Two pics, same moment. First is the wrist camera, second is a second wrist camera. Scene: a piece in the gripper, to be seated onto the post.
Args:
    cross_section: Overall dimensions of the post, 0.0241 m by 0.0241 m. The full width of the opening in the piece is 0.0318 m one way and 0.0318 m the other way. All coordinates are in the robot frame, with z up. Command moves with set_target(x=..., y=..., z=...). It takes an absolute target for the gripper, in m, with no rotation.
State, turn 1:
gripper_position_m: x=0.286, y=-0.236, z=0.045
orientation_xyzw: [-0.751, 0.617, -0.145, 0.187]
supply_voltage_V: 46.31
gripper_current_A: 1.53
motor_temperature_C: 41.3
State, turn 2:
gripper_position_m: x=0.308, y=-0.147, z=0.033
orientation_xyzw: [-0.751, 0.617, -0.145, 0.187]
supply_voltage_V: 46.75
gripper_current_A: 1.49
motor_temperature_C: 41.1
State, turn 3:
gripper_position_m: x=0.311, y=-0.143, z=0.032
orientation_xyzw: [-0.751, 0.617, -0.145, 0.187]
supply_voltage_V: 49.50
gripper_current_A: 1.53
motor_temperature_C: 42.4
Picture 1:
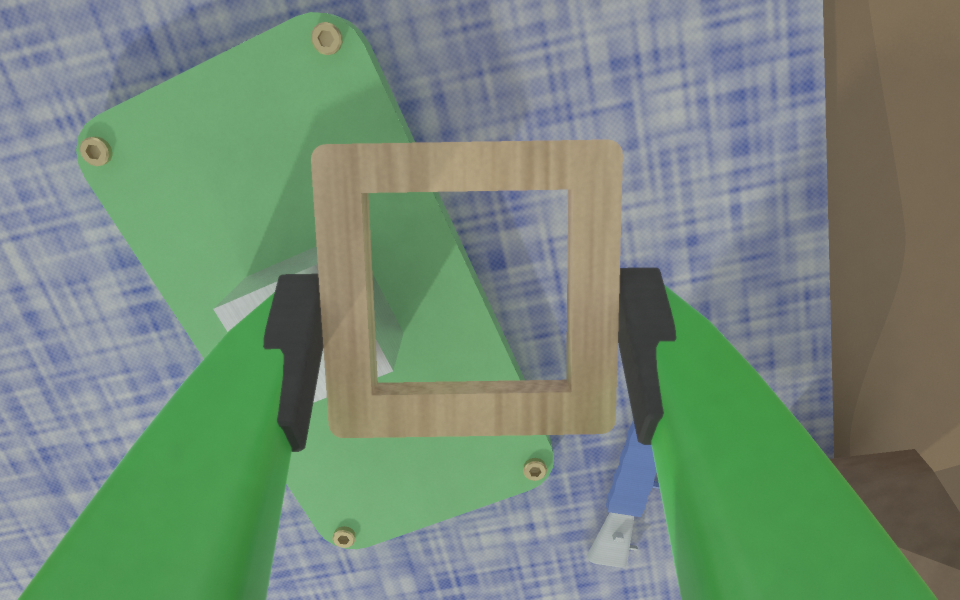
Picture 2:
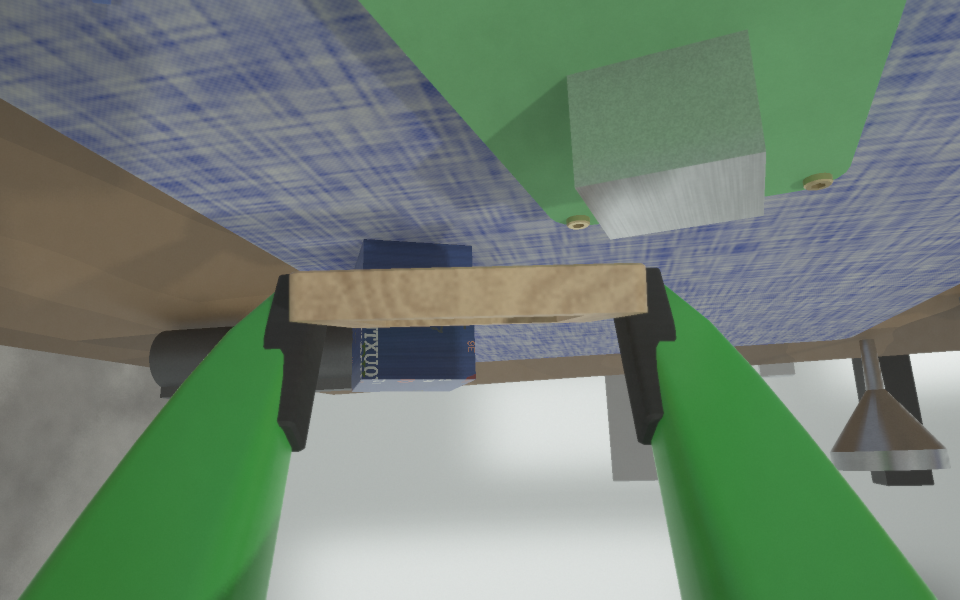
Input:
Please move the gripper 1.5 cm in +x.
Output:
set_target(x=0.326, y=-0.143, z=0.032)
